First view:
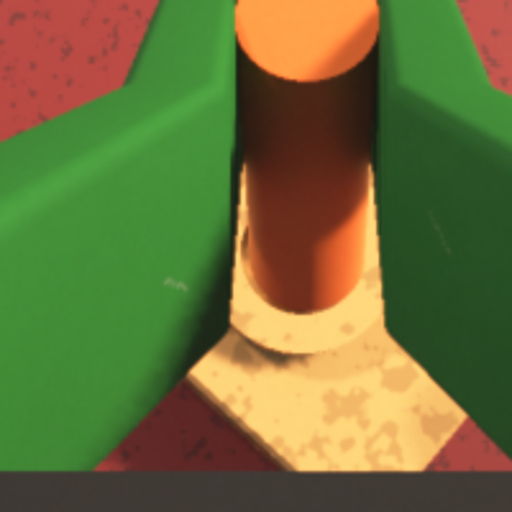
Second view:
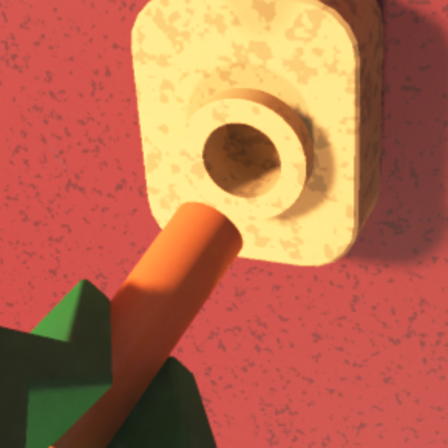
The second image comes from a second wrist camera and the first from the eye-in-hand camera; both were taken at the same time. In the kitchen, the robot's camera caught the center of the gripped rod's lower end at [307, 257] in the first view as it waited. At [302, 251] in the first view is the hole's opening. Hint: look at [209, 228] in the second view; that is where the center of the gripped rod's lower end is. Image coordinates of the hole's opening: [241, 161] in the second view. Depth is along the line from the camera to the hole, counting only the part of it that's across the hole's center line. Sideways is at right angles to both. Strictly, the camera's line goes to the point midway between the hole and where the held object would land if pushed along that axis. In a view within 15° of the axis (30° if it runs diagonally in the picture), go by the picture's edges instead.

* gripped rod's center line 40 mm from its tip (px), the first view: [307, 25]
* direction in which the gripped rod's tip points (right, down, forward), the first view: [0.00, 0.55, 0.84]
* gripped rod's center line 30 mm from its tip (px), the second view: [94, 392]
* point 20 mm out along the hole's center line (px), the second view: [191, 224]
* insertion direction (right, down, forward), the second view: [0.44, -0.56, 0.70]
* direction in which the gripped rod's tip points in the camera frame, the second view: [0.54, -0.75, 0.38]
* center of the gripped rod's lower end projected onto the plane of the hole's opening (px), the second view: [259, 163]
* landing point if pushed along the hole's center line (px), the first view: [283, 272]
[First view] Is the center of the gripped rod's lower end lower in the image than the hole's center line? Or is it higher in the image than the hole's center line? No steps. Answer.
lower
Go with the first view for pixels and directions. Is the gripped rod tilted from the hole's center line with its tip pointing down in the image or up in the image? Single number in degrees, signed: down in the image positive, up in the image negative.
21
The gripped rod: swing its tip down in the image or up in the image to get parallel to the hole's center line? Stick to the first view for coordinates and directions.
up
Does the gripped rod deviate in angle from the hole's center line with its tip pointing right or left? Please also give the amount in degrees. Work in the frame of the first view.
right, 6°
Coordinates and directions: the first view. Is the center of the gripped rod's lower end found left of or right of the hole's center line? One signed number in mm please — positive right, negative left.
-1.9
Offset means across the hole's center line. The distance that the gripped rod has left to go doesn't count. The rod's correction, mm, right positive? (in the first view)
1.9 mm
